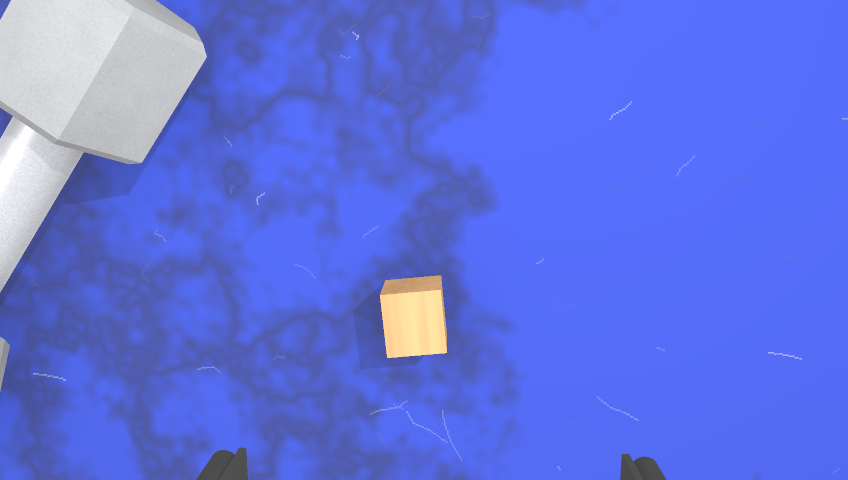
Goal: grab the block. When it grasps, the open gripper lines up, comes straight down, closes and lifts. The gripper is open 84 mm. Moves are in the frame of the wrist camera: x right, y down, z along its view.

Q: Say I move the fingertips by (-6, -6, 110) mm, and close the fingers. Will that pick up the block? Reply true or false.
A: false
